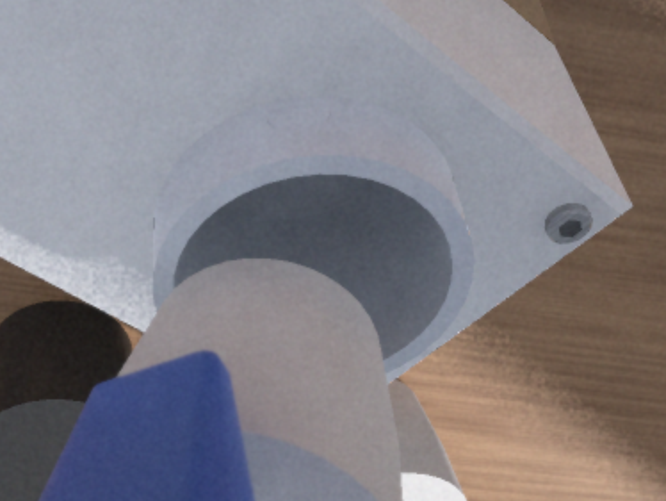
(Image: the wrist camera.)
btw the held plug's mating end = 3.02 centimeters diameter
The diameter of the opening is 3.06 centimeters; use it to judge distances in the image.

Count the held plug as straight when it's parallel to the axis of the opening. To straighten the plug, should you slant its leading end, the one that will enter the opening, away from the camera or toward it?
toward

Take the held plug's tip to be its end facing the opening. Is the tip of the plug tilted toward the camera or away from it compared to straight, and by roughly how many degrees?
Away from the camera, 11°

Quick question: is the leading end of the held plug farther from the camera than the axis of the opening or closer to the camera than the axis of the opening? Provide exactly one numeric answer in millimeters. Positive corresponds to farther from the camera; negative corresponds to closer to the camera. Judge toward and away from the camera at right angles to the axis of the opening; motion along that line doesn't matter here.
6.3

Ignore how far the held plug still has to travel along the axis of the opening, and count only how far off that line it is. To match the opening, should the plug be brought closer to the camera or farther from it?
Closer

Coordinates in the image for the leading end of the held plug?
[263, 357]

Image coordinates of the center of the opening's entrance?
[311, 287]

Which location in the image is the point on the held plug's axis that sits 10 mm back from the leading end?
[252, 414]

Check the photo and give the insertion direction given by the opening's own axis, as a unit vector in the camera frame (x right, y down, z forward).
[0.00, -0.74, 0.67]

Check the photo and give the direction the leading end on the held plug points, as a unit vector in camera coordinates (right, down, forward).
[0.18, -0.62, 0.77]

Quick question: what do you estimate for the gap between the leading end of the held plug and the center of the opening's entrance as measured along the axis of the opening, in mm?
3.8

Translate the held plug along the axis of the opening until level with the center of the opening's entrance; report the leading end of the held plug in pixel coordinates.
[261, 333]
